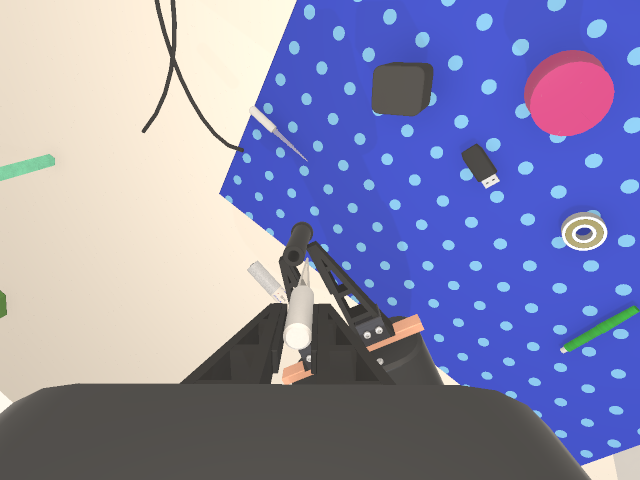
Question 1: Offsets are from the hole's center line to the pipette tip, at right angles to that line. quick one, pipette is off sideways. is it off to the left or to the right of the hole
to the right

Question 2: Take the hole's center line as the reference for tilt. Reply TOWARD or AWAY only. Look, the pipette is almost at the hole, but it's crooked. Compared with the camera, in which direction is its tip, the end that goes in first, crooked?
AWAY

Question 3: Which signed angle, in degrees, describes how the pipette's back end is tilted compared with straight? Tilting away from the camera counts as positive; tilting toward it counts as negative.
-1.5°

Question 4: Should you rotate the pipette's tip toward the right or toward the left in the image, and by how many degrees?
Toward the right, 1.8°

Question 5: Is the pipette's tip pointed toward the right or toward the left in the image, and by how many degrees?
Toward the left, 1.8°

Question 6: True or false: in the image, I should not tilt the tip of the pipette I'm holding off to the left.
True

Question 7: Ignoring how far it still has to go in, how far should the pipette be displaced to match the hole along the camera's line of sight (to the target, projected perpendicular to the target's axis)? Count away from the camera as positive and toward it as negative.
+3.3 mm
